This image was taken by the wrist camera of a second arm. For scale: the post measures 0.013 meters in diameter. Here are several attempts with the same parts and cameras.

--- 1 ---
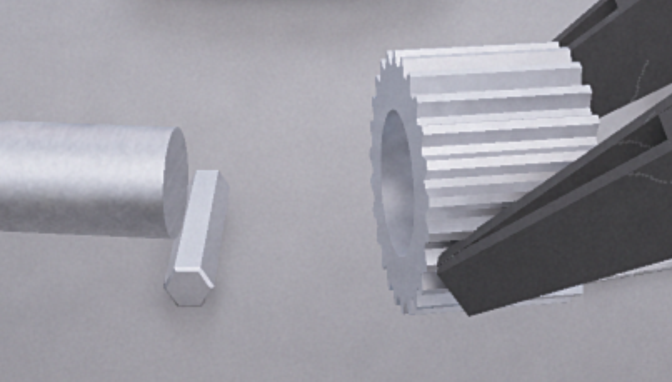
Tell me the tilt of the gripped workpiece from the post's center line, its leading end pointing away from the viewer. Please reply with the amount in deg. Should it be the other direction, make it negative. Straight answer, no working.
-15
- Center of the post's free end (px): [176, 183]

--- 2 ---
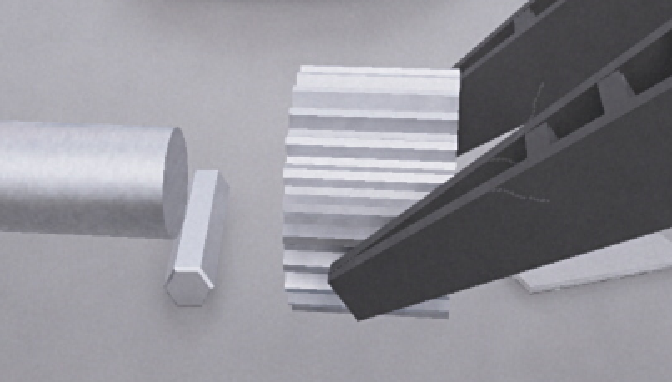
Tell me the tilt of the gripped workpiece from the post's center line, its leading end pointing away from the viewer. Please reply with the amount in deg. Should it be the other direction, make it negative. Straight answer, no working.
0
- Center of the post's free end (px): [176, 183]

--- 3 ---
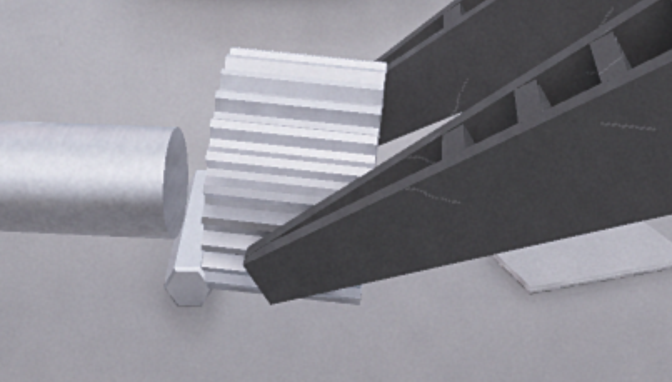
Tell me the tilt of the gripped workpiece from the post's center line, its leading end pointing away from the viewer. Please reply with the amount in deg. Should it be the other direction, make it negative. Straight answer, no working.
-3
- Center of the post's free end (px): [176, 183]

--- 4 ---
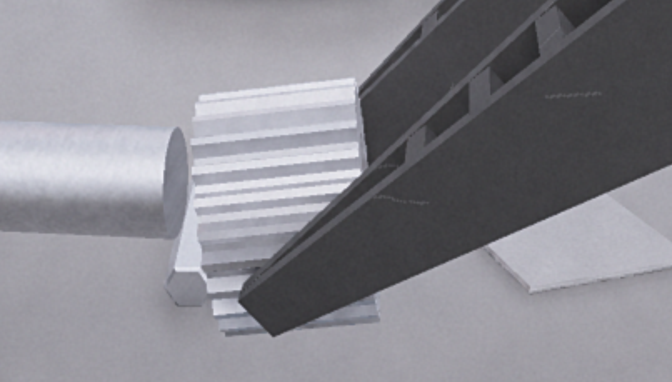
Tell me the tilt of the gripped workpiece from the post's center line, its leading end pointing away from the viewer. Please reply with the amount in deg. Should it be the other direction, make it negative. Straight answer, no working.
-2
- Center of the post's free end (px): [176, 183]

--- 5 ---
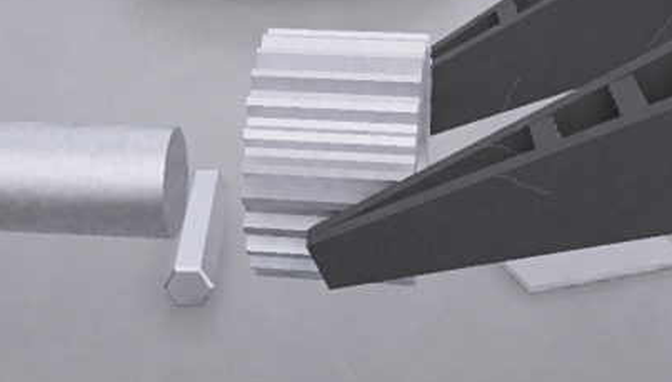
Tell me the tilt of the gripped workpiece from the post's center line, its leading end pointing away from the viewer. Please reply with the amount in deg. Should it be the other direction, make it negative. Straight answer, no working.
2
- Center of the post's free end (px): [176, 183]

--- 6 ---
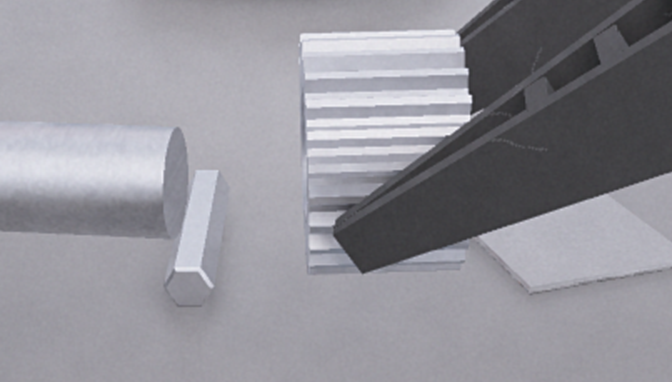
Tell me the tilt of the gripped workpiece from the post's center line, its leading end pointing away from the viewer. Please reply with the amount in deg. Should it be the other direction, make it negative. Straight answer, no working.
-9
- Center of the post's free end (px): [176, 183]

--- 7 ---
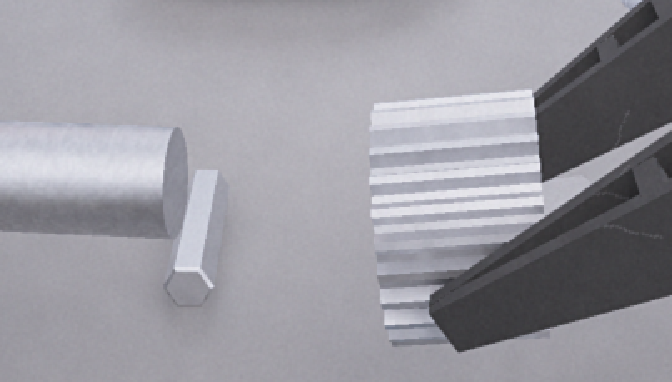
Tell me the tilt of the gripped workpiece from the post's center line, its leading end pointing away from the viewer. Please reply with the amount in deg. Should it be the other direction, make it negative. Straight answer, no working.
3
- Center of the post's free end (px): [176, 183]

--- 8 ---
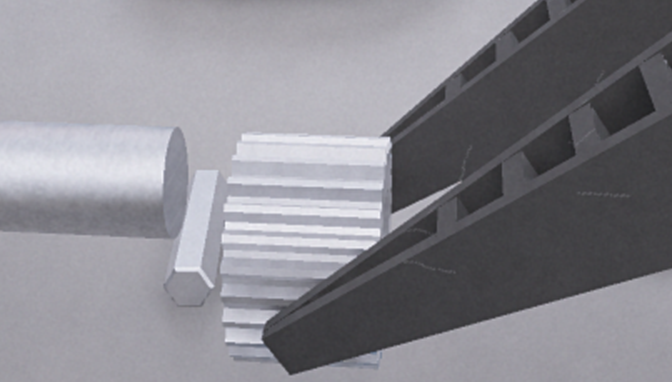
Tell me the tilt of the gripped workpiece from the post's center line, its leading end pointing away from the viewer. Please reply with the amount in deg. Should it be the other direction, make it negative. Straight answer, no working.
0
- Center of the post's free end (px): [176, 183]
